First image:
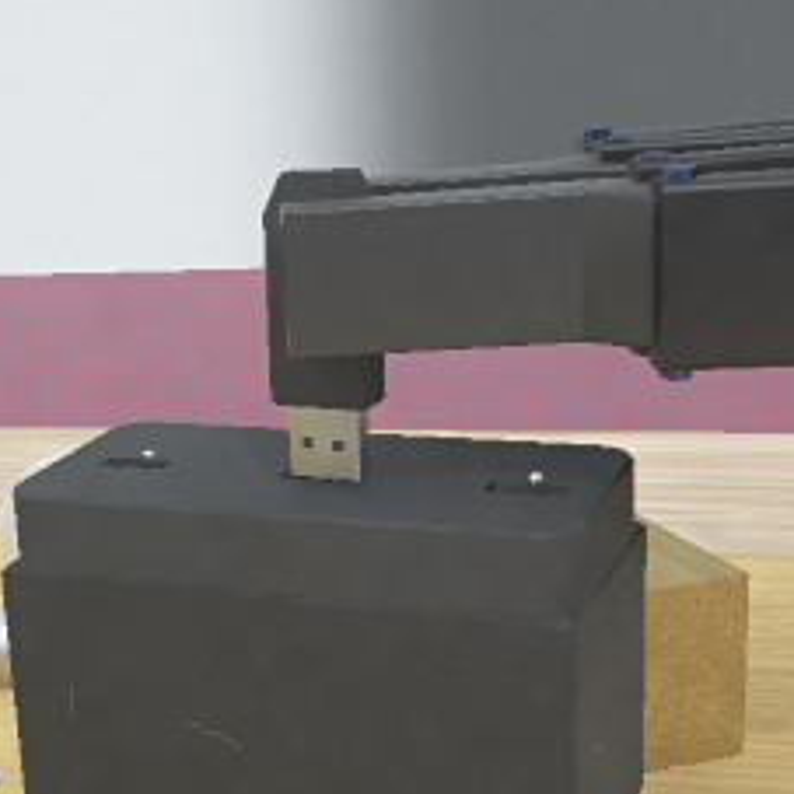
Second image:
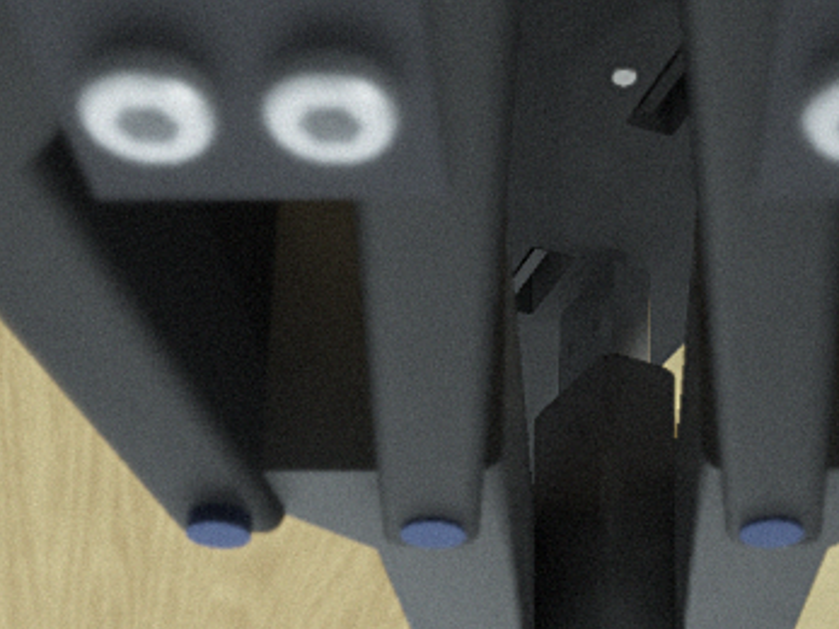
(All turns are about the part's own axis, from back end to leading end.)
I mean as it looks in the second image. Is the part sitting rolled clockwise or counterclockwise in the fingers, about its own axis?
Clockwise
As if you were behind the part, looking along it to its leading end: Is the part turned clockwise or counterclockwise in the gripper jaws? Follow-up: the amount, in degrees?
Clockwise, 28 degrees
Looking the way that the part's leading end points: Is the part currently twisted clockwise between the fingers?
Yes
